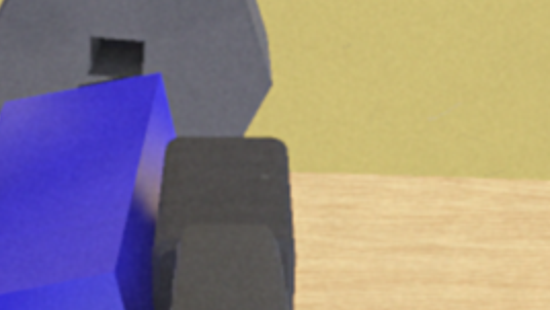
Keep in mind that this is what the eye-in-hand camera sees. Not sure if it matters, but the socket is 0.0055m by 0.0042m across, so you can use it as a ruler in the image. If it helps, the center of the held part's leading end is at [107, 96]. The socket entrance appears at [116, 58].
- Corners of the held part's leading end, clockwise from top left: [78, 84], [128, 74], [136, 108], [87, 118]
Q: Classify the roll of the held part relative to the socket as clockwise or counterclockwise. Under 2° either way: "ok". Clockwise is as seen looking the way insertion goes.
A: Counterclockwise
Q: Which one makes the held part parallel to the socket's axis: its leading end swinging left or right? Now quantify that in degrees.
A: 0°
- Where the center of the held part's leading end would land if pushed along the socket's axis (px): [117, 65]
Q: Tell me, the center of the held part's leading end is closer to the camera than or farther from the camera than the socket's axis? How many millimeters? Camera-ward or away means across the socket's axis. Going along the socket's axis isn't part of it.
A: Farther, 0.7 mm
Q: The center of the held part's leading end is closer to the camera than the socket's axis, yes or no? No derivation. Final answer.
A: No
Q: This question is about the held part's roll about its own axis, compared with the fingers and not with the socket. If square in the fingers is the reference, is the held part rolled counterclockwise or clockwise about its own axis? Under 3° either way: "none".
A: Counterclockwise
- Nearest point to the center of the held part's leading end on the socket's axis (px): [106, 89]
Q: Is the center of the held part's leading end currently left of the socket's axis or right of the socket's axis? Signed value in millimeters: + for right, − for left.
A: 0.3
